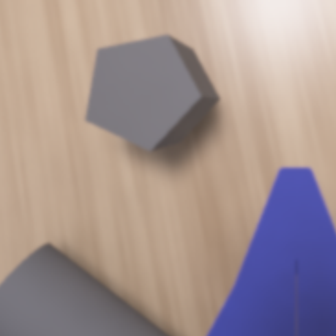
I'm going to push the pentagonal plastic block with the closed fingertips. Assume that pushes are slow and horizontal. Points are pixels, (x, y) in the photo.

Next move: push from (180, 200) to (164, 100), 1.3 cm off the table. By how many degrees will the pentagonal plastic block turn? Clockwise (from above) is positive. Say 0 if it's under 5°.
0

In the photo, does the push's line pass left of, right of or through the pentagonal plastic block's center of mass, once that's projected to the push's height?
Through it

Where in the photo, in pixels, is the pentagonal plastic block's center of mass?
(158, 91)

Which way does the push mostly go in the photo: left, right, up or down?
up
